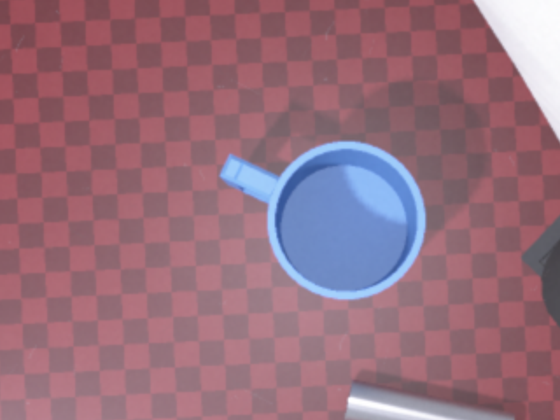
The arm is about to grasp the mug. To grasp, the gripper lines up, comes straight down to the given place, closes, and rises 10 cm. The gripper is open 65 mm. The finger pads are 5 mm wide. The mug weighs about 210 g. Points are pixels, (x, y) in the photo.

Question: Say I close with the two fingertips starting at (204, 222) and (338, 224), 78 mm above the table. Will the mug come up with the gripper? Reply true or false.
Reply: true
